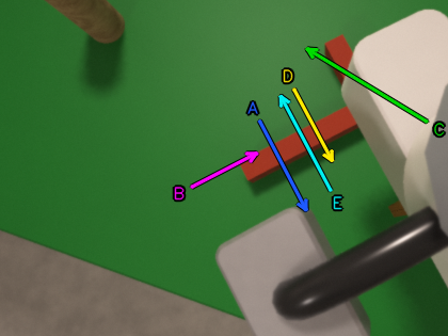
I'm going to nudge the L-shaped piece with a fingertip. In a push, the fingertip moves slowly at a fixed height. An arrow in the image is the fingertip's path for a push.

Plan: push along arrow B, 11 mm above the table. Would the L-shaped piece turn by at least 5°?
No.
